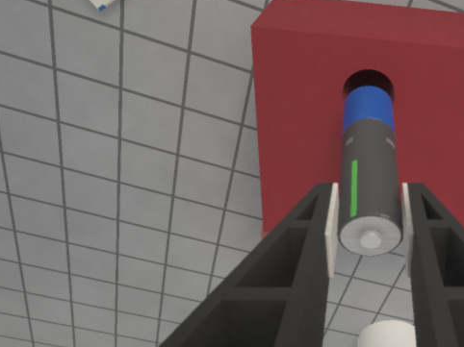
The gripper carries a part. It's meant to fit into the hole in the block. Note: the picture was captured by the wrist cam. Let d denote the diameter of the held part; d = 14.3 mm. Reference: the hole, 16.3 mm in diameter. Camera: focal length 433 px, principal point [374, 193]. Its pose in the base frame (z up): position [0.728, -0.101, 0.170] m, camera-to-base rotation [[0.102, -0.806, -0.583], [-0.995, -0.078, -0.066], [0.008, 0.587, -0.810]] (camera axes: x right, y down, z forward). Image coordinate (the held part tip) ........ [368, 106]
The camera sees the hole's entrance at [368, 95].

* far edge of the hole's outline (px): [368, 119]
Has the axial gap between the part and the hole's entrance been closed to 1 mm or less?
no
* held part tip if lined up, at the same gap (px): [368, 104]
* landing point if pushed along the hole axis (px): [368, 97]
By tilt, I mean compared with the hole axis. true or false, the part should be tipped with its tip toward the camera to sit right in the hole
false
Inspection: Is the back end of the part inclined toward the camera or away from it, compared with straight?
The back end is inclined 8° away from the camera.
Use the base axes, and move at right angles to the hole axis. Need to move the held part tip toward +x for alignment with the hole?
yes
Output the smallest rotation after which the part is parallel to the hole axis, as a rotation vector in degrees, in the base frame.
[-2, 8, 0]
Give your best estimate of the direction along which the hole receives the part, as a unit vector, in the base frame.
[0.00, 0.00, -1.00]
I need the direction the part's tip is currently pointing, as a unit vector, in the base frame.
[0.15, 0.03, -0.99]
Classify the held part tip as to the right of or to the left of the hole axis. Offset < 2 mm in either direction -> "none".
none
